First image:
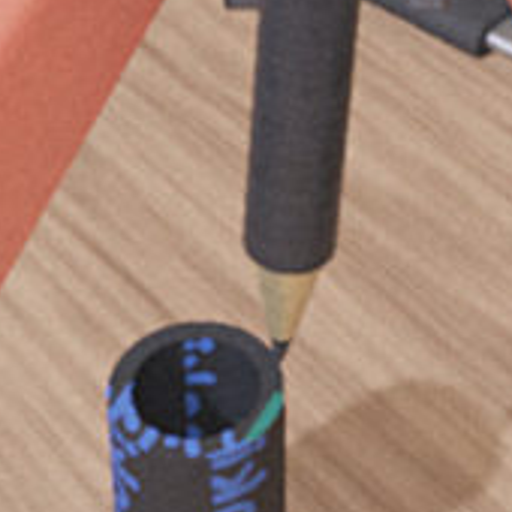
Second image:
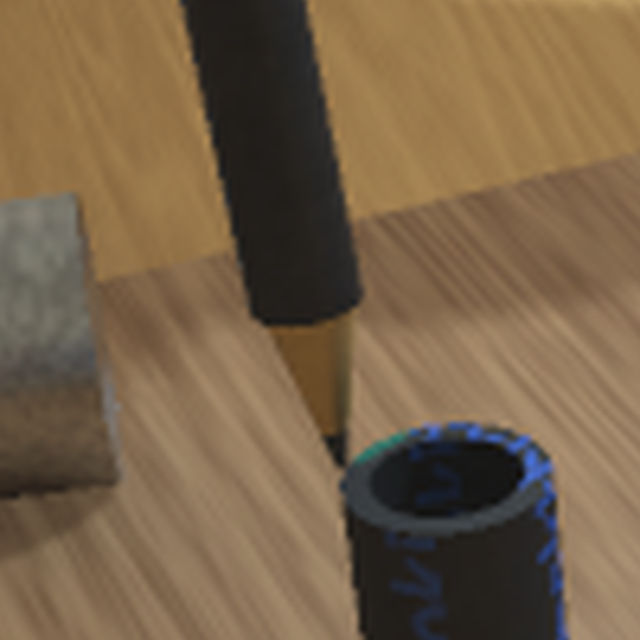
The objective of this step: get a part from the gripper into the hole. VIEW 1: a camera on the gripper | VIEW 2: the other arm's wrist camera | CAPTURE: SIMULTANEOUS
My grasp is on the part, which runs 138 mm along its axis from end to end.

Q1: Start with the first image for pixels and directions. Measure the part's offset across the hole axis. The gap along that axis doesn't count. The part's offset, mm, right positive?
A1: 7.2 mm
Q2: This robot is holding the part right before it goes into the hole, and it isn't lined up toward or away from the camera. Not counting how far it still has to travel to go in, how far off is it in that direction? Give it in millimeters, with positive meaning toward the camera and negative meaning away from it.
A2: -1.5 mm
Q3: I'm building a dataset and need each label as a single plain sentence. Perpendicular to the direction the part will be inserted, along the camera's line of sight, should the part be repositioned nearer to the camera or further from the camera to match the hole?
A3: It should be repositioned nearer to the camera.
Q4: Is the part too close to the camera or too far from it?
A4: Too far
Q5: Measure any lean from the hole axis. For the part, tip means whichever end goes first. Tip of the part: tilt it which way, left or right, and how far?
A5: 4.3° to the right
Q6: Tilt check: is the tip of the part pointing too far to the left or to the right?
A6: left
